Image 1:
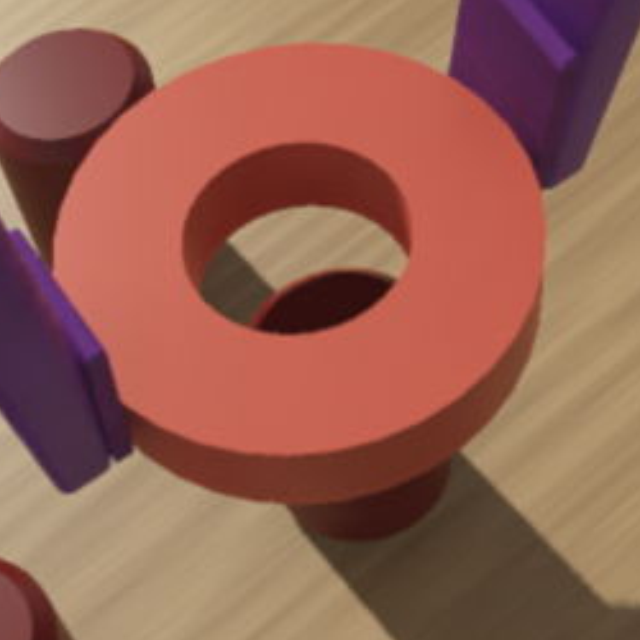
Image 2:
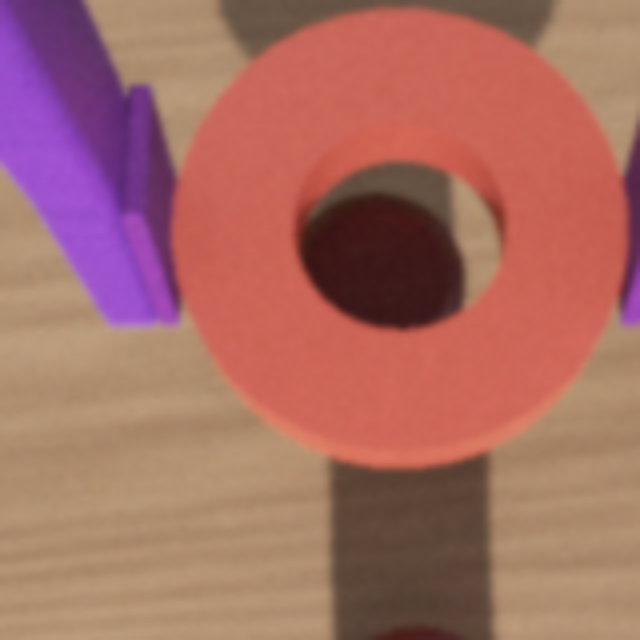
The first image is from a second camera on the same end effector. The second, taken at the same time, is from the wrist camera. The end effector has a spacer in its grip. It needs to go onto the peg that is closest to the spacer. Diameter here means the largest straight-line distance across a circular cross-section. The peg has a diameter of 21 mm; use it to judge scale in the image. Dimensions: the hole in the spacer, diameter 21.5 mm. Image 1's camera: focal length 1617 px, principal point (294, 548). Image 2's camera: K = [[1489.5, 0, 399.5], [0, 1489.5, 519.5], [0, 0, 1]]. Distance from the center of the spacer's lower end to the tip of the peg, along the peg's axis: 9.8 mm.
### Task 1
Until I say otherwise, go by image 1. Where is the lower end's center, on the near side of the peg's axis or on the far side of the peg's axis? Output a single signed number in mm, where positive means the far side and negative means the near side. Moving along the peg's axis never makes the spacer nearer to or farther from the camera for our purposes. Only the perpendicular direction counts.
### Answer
-1

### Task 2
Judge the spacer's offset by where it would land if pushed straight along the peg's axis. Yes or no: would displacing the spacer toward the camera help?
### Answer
No

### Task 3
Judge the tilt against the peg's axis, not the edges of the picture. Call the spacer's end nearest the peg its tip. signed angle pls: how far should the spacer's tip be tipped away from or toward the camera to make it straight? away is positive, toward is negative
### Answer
-3°
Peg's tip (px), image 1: (338, 337)
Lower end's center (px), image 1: (306, 296)
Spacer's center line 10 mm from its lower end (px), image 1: (296, 236)
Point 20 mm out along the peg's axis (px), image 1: (316, 215)
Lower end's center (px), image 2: (400, 256)
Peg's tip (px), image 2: (375, 277)
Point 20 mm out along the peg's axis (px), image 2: (372, 232)
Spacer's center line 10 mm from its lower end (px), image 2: (400, 226)
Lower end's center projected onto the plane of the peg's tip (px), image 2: (399, 276)
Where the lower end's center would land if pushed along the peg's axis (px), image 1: (317, 352)
